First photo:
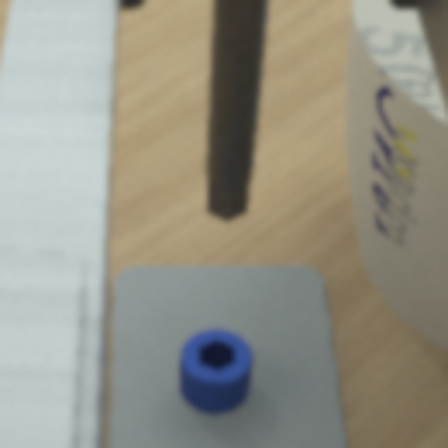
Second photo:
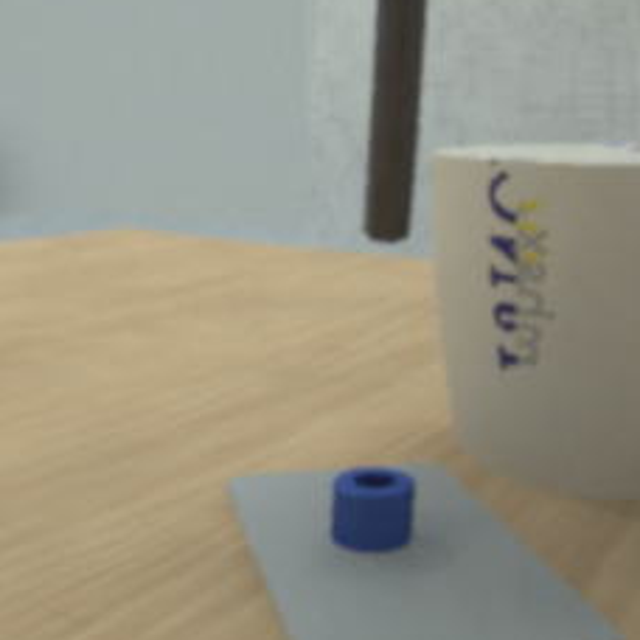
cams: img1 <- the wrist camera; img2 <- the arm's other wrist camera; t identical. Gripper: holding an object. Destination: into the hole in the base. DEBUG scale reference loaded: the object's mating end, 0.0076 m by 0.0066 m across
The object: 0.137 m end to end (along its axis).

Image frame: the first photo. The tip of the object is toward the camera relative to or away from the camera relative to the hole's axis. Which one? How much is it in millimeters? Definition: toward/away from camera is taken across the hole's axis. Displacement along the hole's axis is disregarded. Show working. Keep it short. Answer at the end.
The first photo: leading end at (227, 204), hole at (216, 355)
The second photo: leading end at (385, 236), hole at (374, 480)
Let g be the gap along the axis, d the offset away from the first photo's camera, and s the offset to the right in the first photo
s ≈ 0.1 mm
In the first photo it looks 25.1 mm out along the axis: 0.62 g + 0.78 d = 25.1
In the second photo it looks 37.6 mm out along the axis: 0.93 g + 0.35 d + 0.08 s = 37.6
Solving: g = 40.4 mm, d = 0.1 mm
Answer: away, 0.1 mm
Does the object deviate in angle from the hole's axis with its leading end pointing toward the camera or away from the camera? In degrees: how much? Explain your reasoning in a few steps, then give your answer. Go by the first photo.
If it were straight, the object would be seen about 45° from end-on
It's seen about 32° from end-on
Its back end leans 45 - 32 = 13° toward the camera, so its leading end points away from the camera
Answer: away, 13°
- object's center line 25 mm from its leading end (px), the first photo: (233, 117)
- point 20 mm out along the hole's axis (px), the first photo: (221, 285)
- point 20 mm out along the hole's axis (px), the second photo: (380, 363)
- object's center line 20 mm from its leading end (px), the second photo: (395, 111)
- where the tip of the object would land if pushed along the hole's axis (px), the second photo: (374, 480)
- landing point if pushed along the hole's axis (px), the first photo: (217, 355)
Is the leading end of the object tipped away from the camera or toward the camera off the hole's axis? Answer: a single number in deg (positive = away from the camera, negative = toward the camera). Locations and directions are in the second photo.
13
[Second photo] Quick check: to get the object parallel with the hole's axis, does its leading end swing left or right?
right
